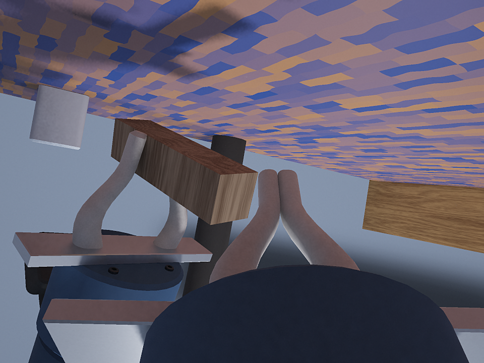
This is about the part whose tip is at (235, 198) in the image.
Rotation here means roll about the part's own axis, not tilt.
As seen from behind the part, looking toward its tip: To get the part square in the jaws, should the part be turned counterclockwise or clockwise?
Counterclockwise
